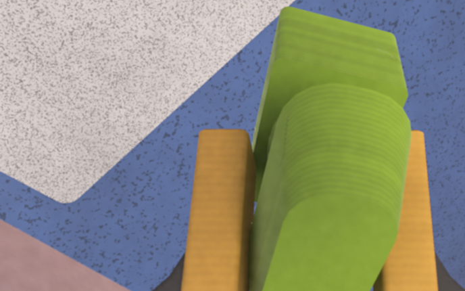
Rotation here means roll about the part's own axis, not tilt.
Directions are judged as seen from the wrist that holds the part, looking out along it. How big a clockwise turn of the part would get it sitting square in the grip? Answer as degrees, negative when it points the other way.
-15

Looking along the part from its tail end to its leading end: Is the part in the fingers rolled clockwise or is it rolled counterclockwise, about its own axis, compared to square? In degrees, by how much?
Clockwise, 15°
